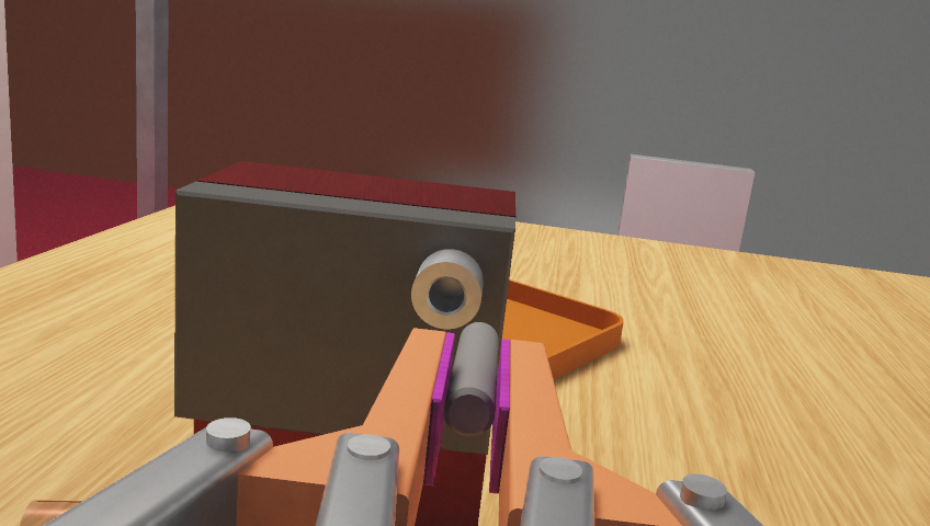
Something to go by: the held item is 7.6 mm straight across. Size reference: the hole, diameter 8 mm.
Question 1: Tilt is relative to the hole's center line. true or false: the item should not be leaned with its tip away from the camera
true

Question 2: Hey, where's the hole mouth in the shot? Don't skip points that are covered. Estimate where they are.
(446, 296)

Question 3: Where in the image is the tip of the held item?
(479, 339)

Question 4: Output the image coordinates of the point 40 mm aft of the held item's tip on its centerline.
(469, 410)

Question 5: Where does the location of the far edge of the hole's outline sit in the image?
(443, 312)

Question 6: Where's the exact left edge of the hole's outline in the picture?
(428, 292)

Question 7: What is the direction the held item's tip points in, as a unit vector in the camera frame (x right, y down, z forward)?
[0.05, -0.16, 0.99]

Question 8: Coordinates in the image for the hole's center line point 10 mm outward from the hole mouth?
(442, 310)

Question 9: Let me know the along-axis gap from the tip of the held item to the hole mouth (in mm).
23.4 mm

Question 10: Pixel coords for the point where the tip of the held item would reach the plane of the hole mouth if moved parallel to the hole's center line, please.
(483, 302)
